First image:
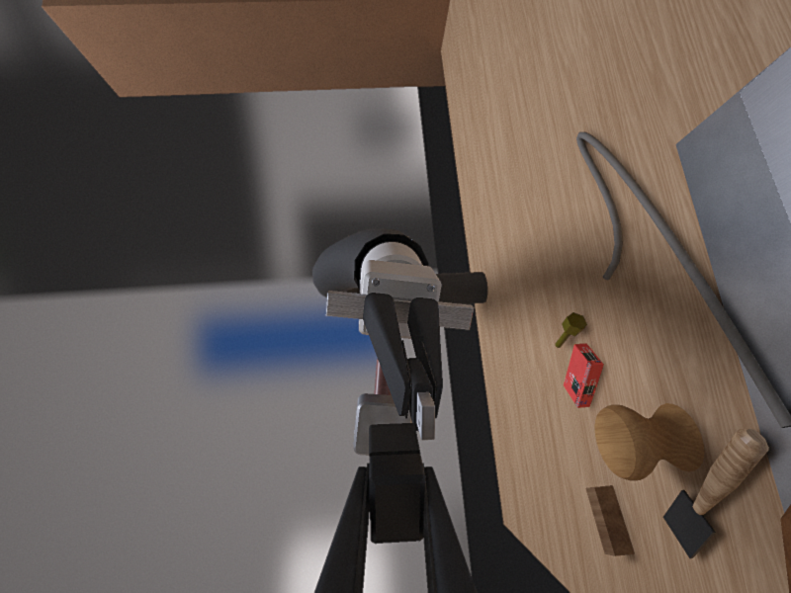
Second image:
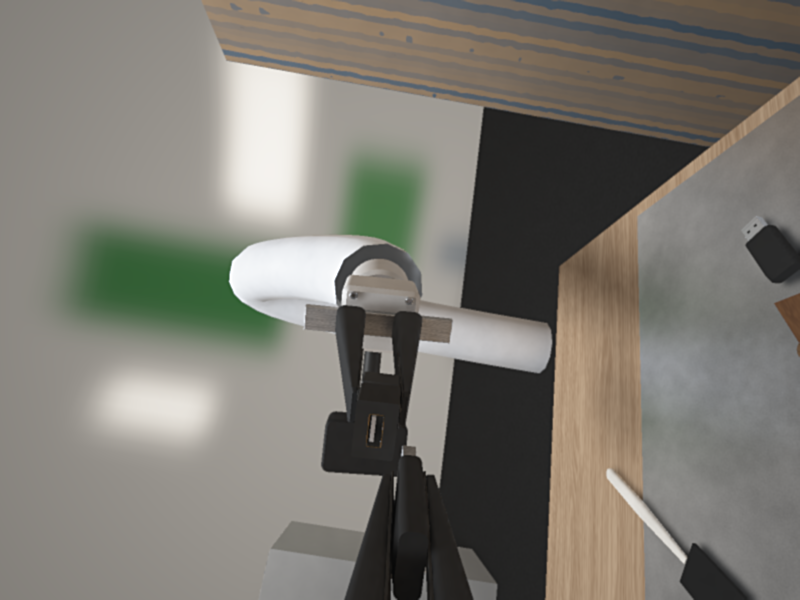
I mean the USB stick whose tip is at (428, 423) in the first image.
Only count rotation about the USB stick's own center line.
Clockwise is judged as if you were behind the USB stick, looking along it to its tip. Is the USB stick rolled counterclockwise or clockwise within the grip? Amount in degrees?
clockwise, 7°
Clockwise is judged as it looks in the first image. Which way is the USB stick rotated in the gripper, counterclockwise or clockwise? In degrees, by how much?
counterclockwise, 7°
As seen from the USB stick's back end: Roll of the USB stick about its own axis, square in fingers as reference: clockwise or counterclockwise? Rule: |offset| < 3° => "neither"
clockwise
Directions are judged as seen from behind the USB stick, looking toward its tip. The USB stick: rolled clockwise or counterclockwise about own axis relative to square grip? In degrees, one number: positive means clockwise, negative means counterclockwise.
7
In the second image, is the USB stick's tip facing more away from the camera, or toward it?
away
